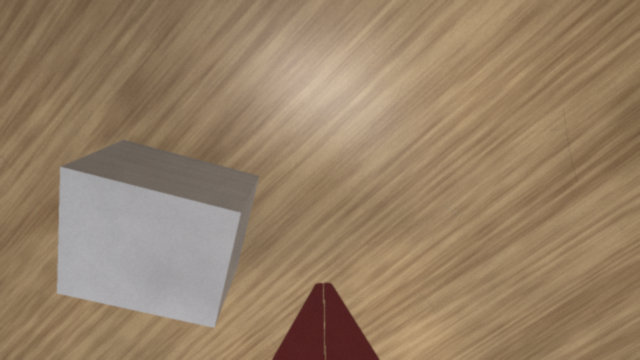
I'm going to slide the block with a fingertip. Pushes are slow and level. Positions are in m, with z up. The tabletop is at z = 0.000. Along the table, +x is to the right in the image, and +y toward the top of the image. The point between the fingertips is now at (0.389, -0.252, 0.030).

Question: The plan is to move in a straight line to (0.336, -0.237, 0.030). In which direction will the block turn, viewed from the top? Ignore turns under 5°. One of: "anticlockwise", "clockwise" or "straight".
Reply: straight

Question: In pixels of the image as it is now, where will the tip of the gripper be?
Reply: (165, 251)

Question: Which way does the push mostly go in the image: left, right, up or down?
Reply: left

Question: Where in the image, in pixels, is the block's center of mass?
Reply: (167, 229)

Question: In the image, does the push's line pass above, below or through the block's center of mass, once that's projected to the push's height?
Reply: Through it
